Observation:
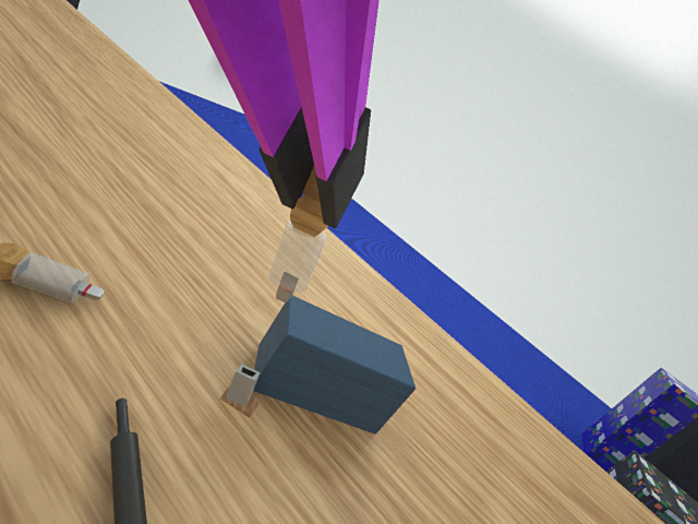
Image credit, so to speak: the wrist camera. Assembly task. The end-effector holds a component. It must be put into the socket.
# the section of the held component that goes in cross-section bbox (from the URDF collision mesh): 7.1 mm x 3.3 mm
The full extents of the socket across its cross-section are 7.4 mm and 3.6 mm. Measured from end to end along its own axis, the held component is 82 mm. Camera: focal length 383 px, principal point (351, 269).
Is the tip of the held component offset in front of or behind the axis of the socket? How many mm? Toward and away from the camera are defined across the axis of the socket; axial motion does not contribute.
In front, 4.9 mm
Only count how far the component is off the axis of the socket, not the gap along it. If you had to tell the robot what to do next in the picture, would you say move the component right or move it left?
I'd say move it left.
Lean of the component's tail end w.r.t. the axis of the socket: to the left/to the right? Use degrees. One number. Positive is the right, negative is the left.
-2
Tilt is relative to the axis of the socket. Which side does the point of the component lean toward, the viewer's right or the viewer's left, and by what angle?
The viewer's right, 2°
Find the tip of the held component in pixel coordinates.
(281, 299)
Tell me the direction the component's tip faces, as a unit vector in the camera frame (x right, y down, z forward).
[-0.37, 0.85, 0.38]
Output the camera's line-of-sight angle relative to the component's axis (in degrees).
60 degrees
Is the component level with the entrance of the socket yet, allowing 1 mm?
No
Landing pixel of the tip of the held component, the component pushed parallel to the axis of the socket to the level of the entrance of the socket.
(249, 379)
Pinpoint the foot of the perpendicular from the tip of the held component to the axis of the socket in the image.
(279, 293)
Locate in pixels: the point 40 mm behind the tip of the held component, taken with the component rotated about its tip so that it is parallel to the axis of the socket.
(313, 218)
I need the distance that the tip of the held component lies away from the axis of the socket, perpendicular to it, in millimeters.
5.2 mm
